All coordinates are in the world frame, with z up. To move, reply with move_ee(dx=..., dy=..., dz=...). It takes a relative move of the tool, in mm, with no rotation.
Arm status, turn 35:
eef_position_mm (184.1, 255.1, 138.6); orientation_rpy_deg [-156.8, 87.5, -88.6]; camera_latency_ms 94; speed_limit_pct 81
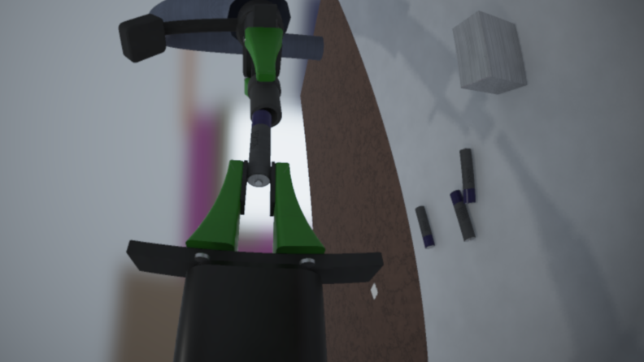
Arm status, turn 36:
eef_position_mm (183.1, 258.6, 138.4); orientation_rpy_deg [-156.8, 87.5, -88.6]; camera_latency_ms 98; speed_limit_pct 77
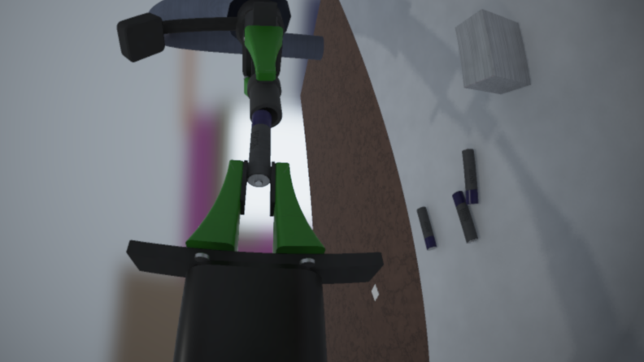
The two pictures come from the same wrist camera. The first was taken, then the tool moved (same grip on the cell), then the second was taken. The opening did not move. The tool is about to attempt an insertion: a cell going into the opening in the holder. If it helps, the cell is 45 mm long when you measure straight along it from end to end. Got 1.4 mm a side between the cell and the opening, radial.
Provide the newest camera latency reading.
98 ms

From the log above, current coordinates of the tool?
(183.1, 258.6, 138.4)
